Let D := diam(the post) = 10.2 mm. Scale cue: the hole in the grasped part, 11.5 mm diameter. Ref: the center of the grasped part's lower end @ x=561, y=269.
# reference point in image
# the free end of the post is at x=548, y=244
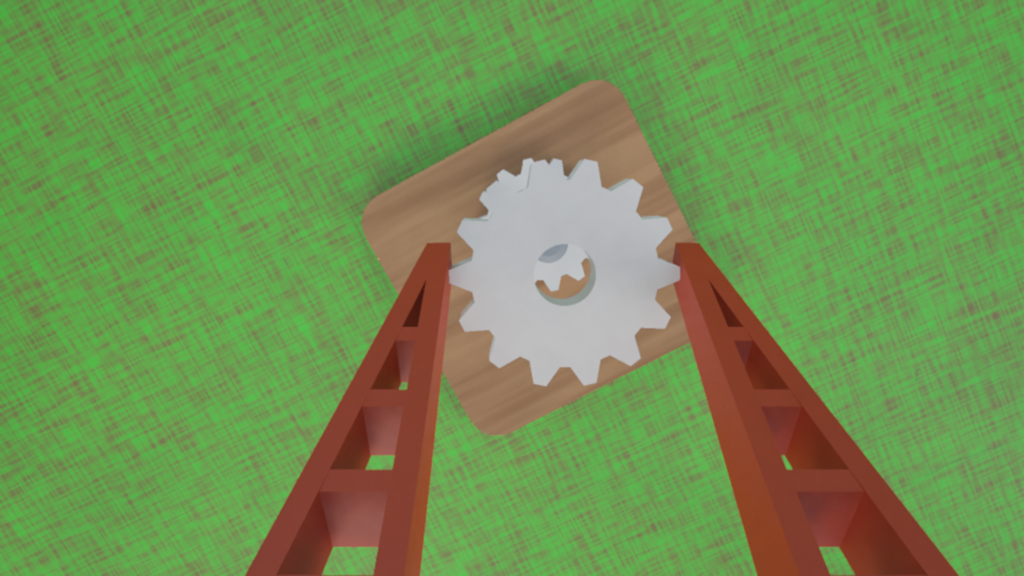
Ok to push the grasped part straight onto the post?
No. Tilt the grasped part's tail end 2° toward the bottom of the picture, pivoting on its leading end. Then guide it straight on.
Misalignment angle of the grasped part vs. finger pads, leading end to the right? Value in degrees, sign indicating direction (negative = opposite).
-1
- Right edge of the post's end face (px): x=560, y=244
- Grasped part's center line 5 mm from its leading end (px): x=563, y=272
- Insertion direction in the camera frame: [0.00, -0.18, 0.98]
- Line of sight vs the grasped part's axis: 8°
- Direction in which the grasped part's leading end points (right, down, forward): [-0.02, -0.14, 0.99]
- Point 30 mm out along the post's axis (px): x=555, y=261
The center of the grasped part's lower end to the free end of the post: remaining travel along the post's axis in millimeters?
Hard to tell from nearly end-on: roughly 37 to 56 mm. A look from the side would help.
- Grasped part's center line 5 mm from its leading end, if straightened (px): x=562, y=273
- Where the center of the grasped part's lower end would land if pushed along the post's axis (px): x=549, y=242
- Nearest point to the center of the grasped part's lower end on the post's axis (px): x=559, y=271
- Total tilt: 3°
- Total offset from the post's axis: 0.5 mm
